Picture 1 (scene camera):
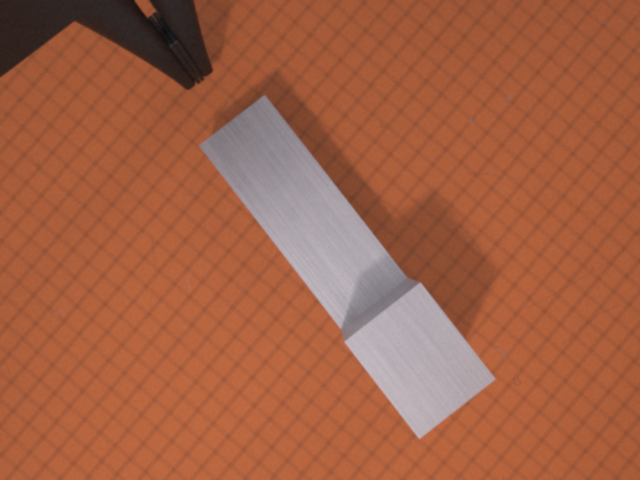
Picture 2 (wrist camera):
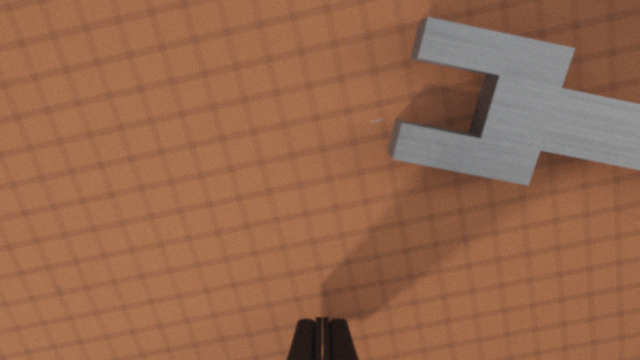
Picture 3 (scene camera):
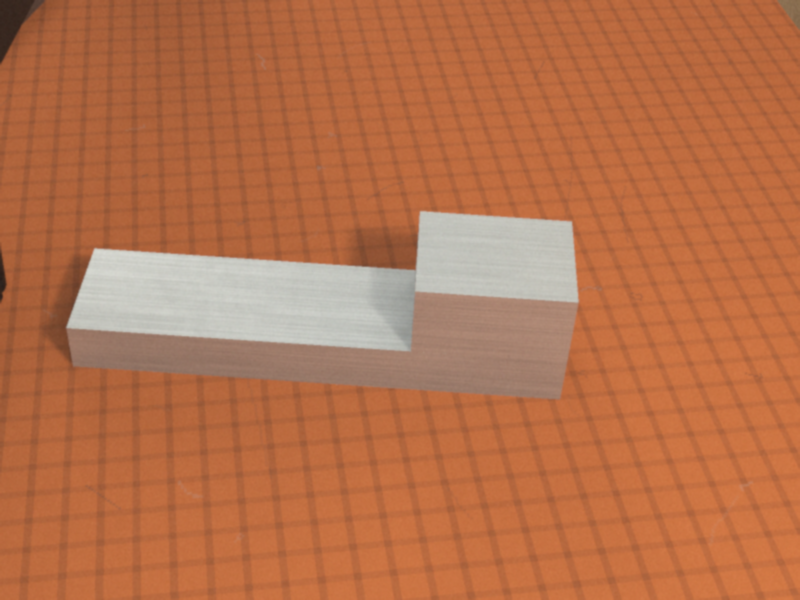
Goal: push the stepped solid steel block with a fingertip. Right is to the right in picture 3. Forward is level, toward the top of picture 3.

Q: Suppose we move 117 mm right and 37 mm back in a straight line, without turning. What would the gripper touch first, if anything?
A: The stepped solid steel block
